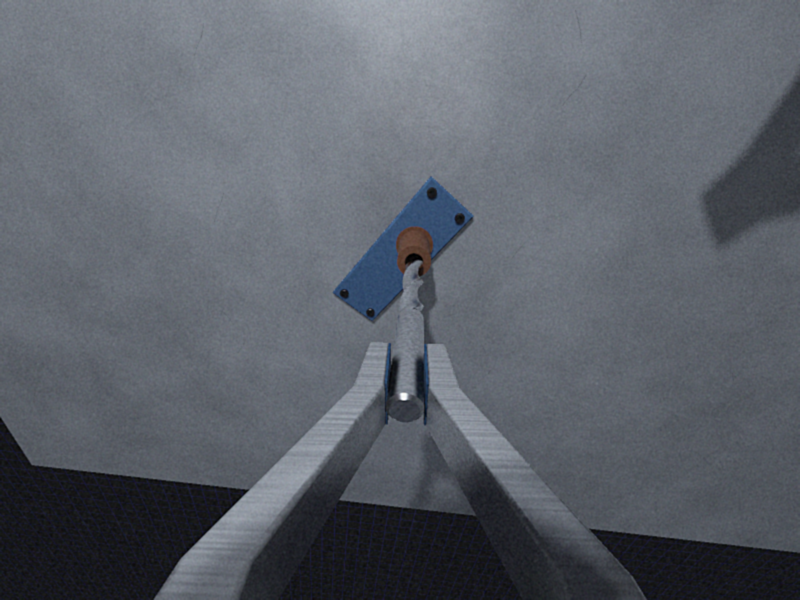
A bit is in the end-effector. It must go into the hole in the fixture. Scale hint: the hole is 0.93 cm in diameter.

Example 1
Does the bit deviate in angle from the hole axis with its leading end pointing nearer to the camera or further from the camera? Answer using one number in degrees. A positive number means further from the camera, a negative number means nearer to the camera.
2
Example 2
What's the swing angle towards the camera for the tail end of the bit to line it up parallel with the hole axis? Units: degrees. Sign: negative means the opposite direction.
-2
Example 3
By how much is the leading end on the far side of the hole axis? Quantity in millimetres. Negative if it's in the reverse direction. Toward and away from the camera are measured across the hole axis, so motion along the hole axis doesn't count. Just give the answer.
0.1
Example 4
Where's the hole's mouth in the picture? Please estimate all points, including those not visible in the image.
[414, 262]
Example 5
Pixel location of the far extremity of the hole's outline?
[413, 270]
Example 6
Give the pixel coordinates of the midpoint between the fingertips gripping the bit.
[407, 363]
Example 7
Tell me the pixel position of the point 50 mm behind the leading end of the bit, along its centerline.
[410, 315]
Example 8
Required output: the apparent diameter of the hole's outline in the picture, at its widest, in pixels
19 px
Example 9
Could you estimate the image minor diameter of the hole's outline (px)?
17 px
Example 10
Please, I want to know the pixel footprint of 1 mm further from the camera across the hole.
1.9
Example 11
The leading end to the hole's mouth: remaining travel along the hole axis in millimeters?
3.3 mm
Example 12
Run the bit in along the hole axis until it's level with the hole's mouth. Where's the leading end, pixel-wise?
[414, 262]
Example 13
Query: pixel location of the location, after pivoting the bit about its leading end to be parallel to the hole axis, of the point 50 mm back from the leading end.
[413, 319]
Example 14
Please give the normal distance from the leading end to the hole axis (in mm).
0.1 mm
